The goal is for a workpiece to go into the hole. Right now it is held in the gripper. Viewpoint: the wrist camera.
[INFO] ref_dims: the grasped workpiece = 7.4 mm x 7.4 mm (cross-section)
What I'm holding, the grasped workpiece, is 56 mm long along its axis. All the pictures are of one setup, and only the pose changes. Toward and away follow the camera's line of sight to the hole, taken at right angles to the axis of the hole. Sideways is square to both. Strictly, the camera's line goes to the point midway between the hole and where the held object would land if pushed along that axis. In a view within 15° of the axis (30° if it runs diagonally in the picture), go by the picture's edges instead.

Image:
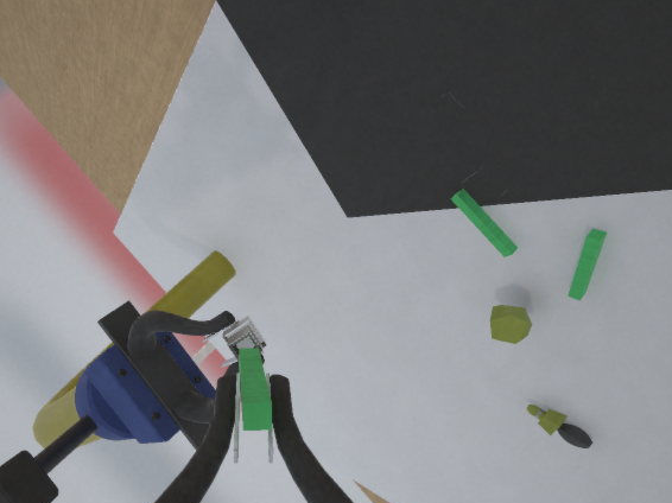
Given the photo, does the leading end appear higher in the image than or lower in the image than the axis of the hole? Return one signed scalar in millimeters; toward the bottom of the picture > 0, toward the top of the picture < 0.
1.2

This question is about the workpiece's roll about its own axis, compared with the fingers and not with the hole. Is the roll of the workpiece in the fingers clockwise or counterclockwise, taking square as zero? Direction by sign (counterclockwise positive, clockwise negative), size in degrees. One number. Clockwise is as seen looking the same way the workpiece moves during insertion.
0

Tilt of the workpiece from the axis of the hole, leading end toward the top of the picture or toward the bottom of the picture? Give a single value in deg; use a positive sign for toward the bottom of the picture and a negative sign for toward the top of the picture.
0

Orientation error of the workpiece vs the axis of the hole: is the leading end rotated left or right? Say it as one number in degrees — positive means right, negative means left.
0

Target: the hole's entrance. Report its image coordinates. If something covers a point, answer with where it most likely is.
[245, 349]

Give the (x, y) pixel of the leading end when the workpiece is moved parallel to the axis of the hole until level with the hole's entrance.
[248, 352]

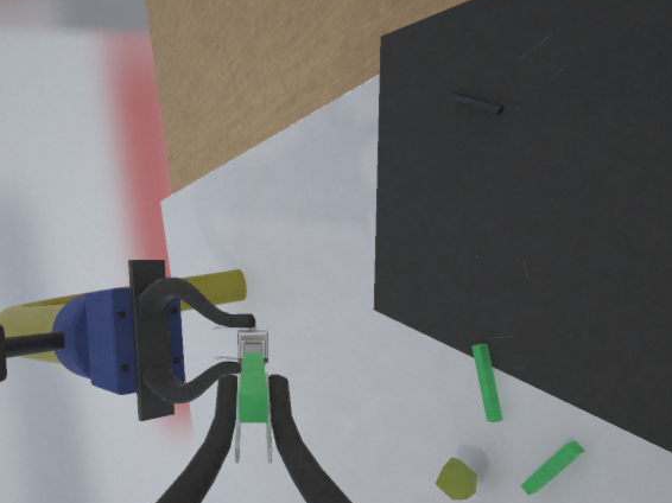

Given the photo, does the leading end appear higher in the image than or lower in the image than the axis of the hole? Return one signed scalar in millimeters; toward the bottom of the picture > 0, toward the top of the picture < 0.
0.0

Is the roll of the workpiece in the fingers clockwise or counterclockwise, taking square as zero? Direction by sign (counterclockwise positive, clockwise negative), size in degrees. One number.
0

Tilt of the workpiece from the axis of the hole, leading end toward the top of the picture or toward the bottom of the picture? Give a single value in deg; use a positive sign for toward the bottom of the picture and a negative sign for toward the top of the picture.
0

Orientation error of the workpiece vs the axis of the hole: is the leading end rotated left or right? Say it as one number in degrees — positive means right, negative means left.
0

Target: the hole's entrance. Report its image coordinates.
[253, 353]

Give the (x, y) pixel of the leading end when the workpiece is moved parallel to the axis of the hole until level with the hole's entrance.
[253, 353]

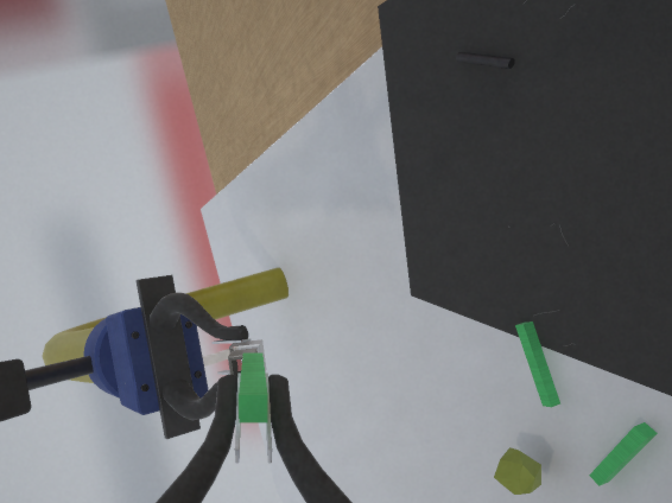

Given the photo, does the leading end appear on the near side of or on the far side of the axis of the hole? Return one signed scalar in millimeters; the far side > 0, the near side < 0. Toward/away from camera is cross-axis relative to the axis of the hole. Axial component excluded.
-6.2

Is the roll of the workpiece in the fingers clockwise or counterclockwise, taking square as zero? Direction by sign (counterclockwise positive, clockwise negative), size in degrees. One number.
0

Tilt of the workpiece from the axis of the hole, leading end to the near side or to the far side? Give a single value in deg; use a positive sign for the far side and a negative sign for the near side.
4

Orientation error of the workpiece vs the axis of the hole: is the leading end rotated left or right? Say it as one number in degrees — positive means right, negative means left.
-6

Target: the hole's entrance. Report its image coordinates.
[242, 368]

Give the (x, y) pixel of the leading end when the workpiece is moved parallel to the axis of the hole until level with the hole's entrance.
[255, 358]

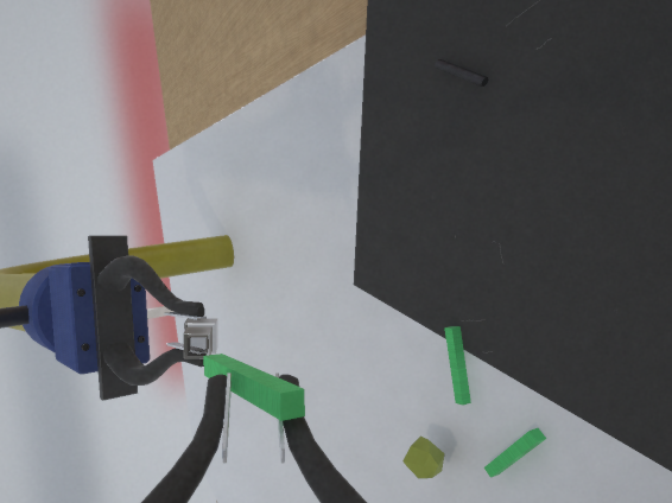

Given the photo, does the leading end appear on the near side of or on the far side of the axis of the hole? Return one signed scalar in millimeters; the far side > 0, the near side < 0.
0.2

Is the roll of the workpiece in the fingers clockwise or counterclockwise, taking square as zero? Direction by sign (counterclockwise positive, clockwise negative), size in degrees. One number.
1

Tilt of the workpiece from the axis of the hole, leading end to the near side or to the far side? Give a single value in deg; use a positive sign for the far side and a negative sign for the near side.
15

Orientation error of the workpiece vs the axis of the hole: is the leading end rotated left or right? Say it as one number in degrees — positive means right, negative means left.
-23

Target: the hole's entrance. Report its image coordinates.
[196, 346]

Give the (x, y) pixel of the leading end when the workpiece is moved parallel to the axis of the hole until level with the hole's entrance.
[216, 354]

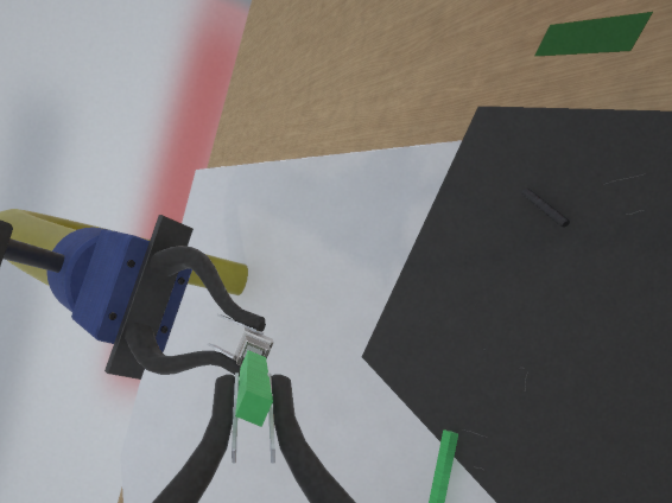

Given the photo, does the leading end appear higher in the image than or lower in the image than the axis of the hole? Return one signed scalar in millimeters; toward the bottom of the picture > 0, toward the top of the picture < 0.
0.0

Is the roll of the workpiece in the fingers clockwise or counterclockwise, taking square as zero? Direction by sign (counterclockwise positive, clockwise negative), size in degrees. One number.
-23

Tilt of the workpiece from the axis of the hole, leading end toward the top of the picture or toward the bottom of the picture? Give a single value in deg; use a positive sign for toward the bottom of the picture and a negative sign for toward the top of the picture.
0

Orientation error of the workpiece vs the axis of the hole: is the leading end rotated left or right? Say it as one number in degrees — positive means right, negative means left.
0

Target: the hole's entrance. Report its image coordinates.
[253, 357]

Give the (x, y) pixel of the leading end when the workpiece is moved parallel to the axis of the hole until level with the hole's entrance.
[253, 357]

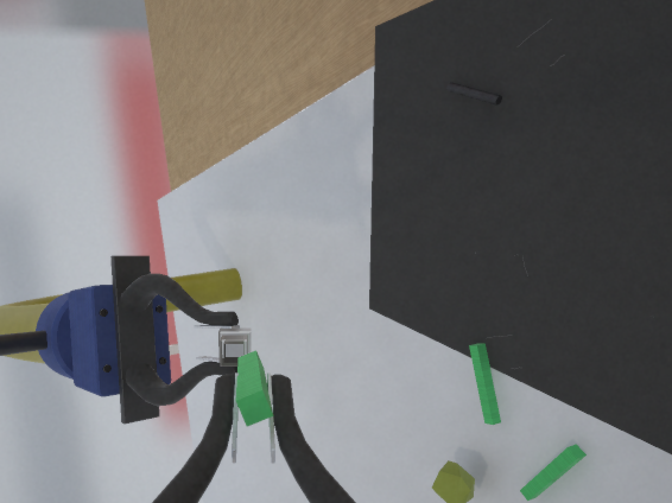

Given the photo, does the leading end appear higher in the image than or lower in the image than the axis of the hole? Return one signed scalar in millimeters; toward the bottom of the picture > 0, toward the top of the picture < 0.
2.5

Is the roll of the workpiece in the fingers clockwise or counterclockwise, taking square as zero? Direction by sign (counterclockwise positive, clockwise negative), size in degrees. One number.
22

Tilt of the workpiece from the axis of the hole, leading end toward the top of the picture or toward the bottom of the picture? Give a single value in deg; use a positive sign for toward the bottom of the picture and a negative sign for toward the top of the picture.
0

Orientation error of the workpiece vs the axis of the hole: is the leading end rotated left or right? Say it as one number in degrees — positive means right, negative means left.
-1

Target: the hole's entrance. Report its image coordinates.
[233, 353]

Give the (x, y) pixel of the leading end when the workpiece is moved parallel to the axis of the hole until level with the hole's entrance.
[251, 359]

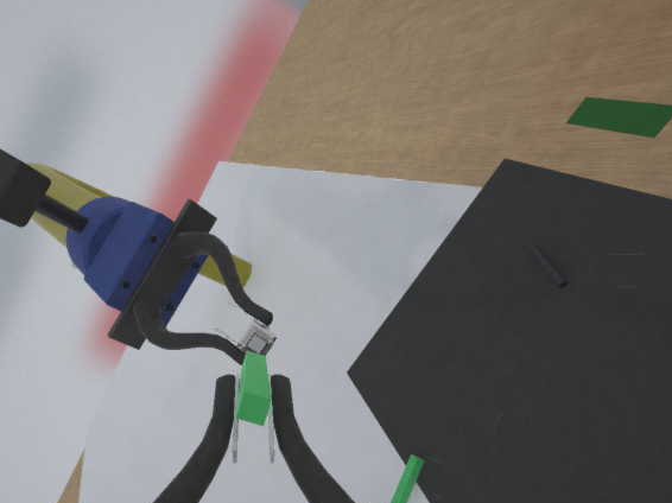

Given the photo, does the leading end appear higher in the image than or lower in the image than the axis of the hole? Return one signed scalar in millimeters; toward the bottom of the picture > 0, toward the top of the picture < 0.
1.6

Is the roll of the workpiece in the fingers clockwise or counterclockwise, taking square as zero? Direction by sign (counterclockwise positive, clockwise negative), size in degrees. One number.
-17

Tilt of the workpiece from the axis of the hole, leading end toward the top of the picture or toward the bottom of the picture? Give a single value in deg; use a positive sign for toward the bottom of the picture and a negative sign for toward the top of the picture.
0

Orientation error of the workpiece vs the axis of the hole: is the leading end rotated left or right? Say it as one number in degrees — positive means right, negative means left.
0

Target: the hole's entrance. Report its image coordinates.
[257, 346]

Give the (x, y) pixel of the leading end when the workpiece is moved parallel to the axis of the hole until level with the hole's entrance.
[253, 350]

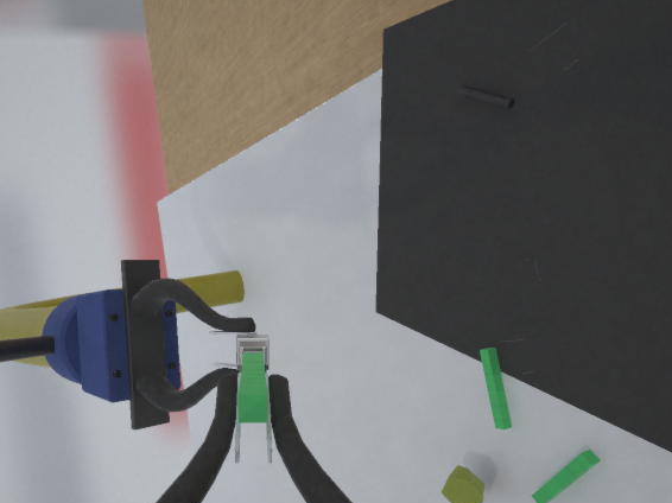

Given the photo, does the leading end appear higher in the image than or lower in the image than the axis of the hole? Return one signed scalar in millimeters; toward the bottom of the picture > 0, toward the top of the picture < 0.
0.1

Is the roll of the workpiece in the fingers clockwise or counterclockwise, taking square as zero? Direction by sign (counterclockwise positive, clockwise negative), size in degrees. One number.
0

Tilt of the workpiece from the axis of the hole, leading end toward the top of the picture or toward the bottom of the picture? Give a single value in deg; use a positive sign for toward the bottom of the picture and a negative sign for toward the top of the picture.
0

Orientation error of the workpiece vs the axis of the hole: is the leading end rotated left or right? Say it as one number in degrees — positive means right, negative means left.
0

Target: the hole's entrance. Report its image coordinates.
[253, 360]

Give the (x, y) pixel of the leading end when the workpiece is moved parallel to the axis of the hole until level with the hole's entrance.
[253, 361]
